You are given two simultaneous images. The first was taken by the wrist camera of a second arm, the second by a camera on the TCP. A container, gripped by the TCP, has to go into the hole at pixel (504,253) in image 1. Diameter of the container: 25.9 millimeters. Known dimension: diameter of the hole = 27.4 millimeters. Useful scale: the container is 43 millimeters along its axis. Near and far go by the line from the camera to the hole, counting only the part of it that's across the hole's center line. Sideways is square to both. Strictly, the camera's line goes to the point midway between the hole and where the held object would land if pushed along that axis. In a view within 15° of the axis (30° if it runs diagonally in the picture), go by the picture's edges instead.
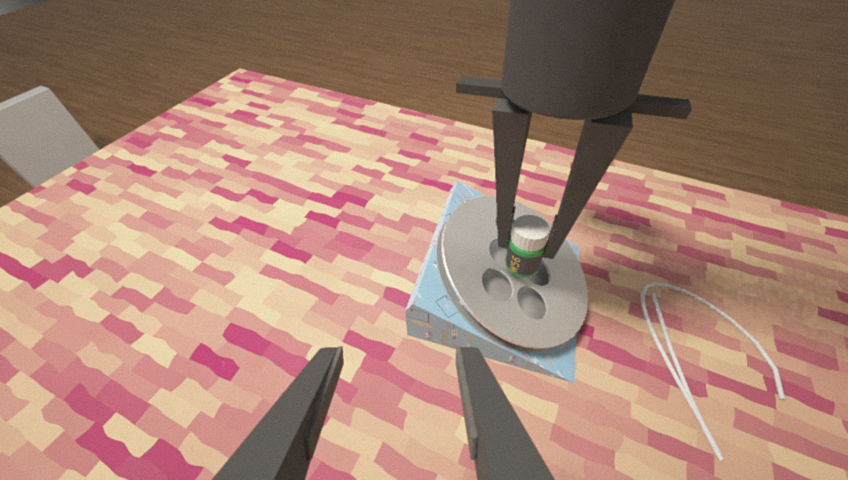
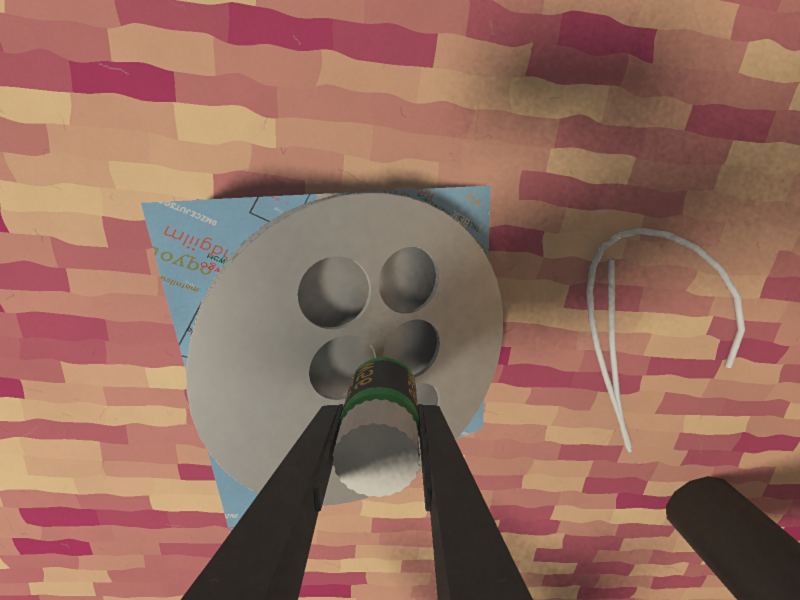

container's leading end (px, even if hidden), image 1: (521, 265)
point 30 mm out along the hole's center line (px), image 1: (526, 234)
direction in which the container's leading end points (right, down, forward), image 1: [0.05, 0.69, 0.72]
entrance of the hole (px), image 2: (344, 368)
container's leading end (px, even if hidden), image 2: (383, 384)
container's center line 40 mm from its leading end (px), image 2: (376, 454)
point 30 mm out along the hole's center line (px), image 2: (372, 408)
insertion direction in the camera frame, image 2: [-0.44, -0.25, 0.86]
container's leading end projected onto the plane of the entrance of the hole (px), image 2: (377, 377)
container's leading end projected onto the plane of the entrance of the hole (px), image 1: (517, 269)
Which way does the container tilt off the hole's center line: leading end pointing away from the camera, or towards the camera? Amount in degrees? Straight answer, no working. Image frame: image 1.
away, 11.4°
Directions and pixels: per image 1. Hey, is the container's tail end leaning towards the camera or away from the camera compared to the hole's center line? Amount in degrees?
towards, 11.4°
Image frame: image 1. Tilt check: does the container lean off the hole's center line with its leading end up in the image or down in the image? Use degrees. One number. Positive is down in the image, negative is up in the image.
23.8
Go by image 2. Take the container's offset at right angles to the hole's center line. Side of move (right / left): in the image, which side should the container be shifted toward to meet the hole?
Left
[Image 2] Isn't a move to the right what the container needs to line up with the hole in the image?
No
